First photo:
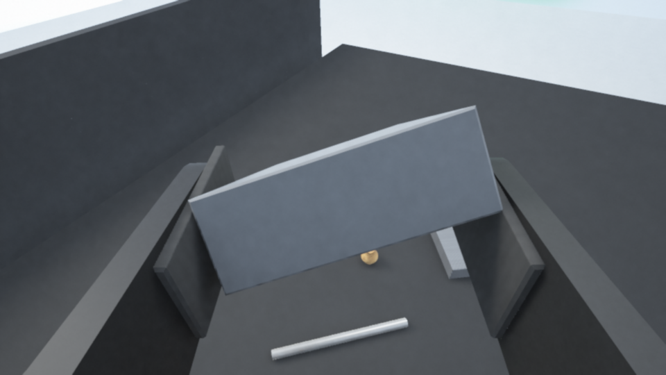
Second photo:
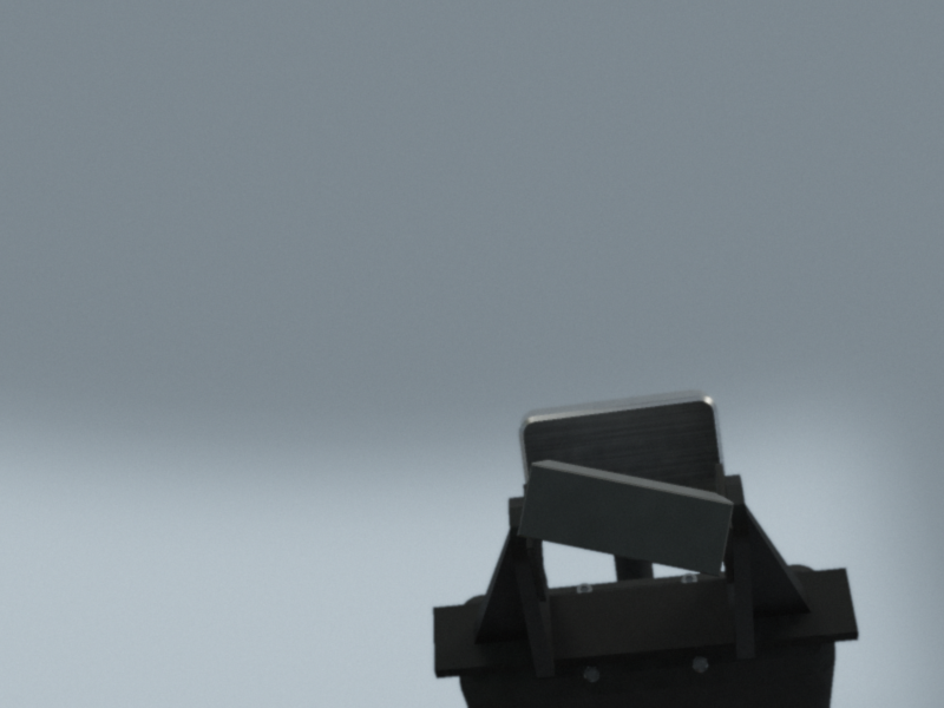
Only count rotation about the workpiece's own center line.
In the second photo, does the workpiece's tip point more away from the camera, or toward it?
toward
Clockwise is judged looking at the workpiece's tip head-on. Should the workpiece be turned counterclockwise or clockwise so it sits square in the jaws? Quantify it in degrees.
counterclockwise, 17°
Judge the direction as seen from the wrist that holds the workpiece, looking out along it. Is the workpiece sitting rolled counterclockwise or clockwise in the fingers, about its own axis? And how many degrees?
counterclockwise, 17°
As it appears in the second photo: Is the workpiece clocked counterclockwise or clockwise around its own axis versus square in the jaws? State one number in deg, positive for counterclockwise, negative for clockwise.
-17
